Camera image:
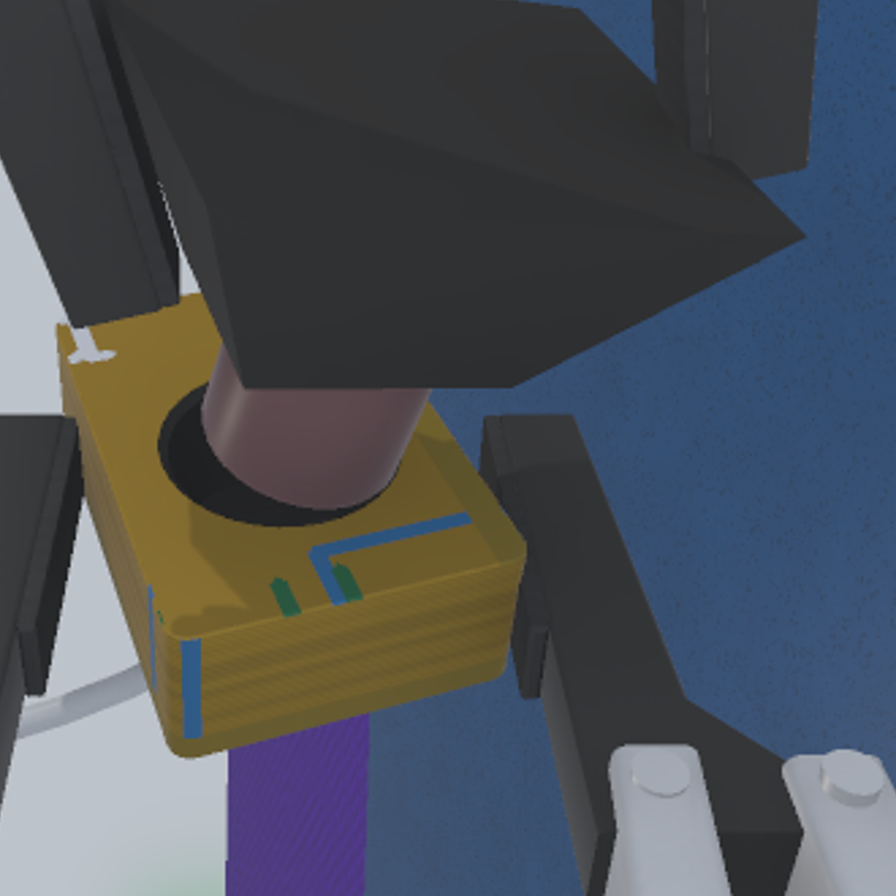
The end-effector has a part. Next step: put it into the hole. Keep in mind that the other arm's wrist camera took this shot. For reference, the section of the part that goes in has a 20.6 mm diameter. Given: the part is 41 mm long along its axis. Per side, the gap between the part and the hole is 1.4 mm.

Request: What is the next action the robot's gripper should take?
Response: Tilt the part's tail end 14° to the left, pivoting on its tip. Shift the part 1.8 mm to the left and 2.8 mm away from the viewer. Then guide it straight in.
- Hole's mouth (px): [280, 441]
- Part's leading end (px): [297, 438]
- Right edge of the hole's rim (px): [392, 446]
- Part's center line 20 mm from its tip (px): [357, 282]
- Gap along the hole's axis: 2.9 mm
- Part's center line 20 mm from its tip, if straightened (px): [304, 273]
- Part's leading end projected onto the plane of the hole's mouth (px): [296, 460]
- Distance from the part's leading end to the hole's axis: 3.3 mm
